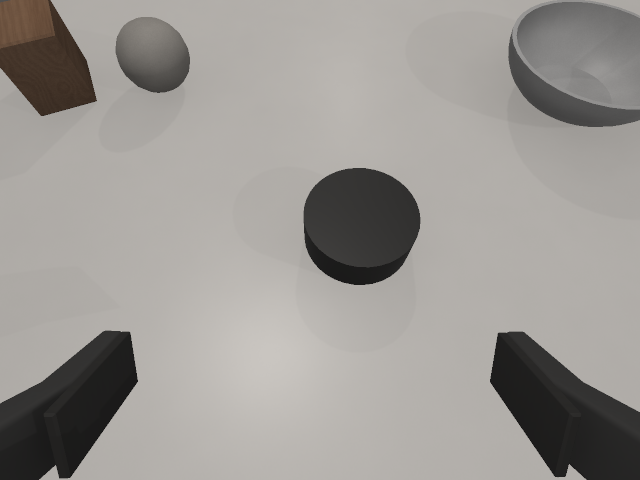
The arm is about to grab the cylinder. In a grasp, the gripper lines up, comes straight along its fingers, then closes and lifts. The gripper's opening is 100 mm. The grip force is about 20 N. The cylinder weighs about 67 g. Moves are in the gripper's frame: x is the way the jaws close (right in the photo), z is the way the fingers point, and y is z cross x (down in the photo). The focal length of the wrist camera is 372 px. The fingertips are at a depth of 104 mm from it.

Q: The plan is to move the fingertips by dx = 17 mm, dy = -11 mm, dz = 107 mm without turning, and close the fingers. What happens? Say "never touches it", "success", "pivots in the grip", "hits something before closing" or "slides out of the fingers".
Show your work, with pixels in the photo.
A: Open fingertips: [254, 223] and [437, 224]
Their height above the table: 19 mm
Way in: clear.
The fingers overlap it by 15 mm from their tips.
Width at the pads: 62 mm
Once gripped, the pads press on it head-on.
Weight: about 67 g
Center of mass: [359, 225]
The pads can hold that.
Answer: success
